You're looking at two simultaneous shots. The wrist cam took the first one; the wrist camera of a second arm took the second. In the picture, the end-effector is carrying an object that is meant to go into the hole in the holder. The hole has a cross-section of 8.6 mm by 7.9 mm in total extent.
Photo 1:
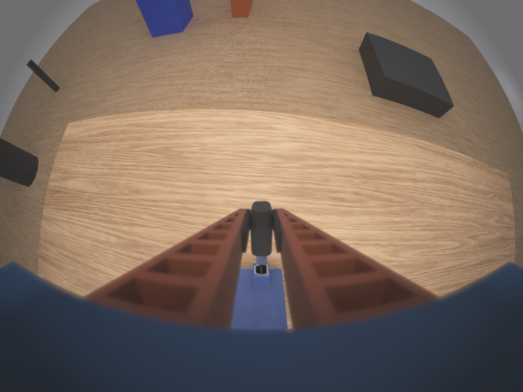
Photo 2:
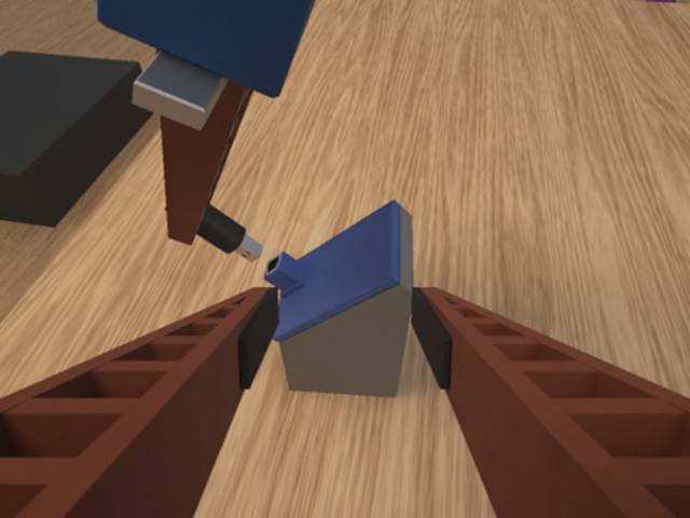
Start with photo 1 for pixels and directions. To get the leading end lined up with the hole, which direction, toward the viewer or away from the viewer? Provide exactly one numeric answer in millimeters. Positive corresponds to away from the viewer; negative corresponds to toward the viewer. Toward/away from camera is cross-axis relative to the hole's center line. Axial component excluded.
-1

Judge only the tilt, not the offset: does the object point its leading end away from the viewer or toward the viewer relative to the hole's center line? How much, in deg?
1° toward
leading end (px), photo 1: (261, 260)
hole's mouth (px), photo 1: (261, 269)
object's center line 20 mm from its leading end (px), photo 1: (261, 240)
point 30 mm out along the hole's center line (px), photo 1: (260, 241)
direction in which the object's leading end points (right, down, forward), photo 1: [0.00, 0.84, 0.54]
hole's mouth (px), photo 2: (272, 264)
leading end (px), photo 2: (257, 254)
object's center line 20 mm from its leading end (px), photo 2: (223, 232)
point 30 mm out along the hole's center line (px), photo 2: (223, 231)
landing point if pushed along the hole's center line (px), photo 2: (272, 264)
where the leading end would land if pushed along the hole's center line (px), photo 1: (261, 268)
